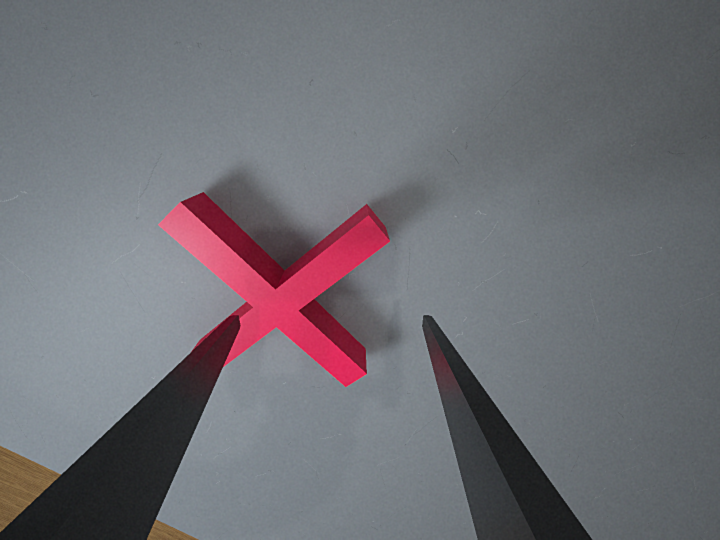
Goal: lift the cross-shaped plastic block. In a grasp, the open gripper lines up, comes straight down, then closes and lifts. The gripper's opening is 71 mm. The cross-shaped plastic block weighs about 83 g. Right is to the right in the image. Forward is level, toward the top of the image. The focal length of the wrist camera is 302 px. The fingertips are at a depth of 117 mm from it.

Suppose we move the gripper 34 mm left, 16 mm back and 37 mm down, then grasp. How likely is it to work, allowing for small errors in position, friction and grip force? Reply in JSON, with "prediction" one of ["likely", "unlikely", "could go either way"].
{"prediction": "could go either way"}

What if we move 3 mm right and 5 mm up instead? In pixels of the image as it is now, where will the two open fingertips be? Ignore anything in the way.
(243, 328) and (433, 328)

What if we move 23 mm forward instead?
(228, 266) and (428, 267)

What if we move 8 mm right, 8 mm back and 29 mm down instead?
(280, 299) and (425, 299)

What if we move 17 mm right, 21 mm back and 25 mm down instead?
(298, 327) and (442, 327)

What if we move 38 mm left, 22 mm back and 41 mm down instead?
(202, 311) and (334, 311)

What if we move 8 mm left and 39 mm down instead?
(251, 275) and (392, 275)

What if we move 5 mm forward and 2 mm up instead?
(235, 312) and (424, 312)

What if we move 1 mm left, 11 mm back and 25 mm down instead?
(260, 309) and (408, 309)
